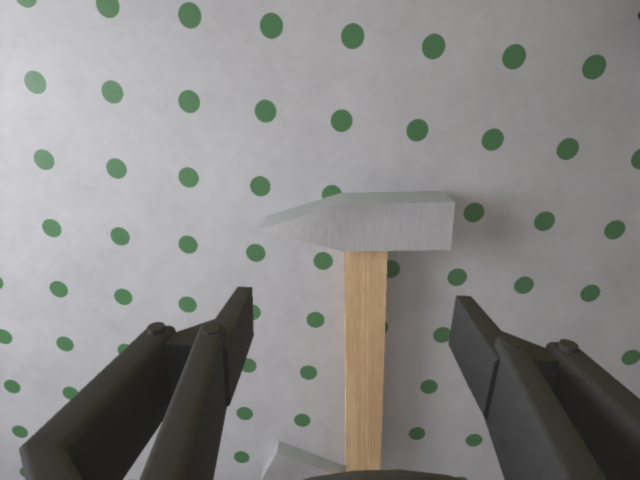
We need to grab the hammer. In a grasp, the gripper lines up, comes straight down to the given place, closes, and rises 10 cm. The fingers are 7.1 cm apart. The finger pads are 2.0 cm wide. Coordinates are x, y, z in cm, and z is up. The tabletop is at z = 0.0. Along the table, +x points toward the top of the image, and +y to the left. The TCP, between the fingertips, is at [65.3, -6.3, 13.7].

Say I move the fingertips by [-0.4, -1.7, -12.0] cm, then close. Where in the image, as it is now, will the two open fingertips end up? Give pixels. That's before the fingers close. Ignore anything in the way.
[314, 224] and [425, 228]

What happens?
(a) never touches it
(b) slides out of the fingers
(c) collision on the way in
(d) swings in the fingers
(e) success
c
